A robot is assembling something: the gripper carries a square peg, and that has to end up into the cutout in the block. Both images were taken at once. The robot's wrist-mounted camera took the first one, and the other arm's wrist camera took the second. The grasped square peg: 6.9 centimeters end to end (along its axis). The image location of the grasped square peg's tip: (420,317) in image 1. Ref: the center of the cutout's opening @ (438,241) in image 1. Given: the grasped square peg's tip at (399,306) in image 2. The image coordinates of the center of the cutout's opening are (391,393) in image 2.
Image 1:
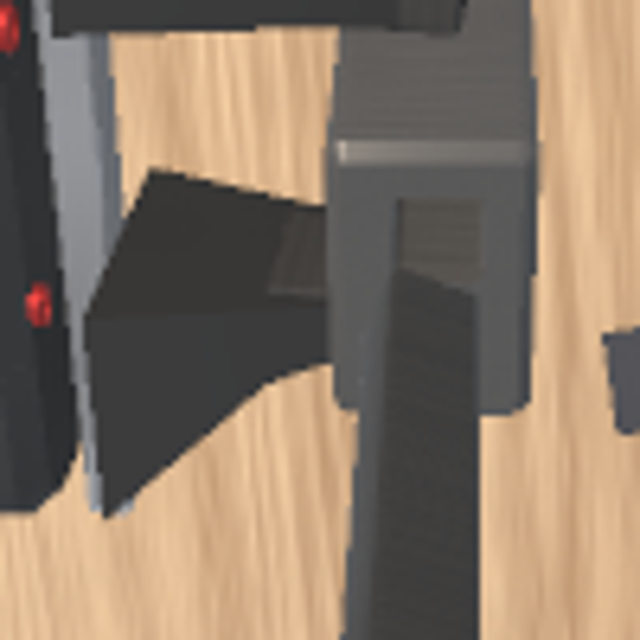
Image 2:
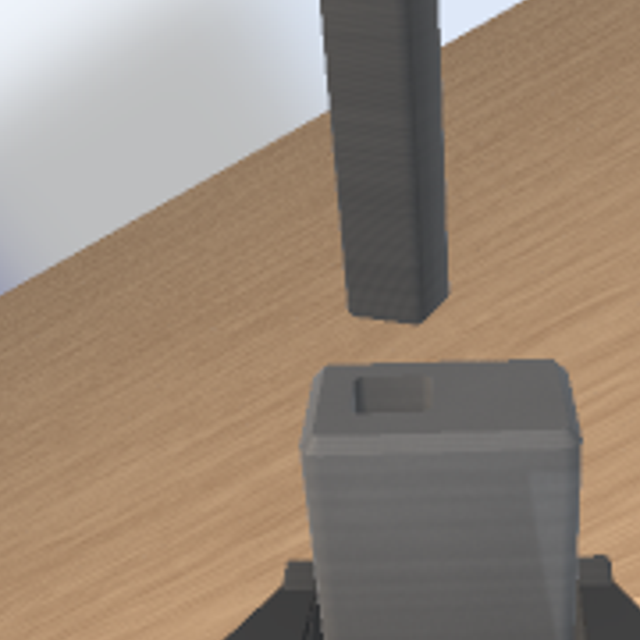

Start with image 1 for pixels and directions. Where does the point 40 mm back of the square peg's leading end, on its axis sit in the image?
(411,571)

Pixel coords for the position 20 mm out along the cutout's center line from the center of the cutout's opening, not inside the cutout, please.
(435,347)

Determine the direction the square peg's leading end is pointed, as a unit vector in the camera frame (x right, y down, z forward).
[0.00, -0.68, 0.74]

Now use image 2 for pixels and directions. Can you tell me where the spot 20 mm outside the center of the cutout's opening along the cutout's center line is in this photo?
(380,232)

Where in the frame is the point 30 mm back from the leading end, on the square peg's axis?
(381,21)

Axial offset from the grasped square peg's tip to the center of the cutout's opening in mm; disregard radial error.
11.8 mm

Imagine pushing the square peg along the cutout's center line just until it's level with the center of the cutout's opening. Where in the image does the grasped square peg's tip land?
(405,399)

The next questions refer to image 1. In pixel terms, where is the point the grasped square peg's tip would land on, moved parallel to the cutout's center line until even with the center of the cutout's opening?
(423,256)

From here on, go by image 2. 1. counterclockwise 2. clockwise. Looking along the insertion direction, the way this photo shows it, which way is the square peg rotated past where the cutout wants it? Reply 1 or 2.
2

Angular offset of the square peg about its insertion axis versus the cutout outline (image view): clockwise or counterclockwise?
clockwise

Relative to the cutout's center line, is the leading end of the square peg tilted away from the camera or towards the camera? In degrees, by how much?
0.0 degrees

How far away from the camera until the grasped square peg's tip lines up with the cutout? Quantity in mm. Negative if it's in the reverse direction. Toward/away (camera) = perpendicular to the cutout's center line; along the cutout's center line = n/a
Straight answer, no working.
1.7

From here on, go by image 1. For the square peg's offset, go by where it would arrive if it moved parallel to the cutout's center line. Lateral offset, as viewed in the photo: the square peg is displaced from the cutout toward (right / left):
Left

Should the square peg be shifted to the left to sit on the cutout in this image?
No
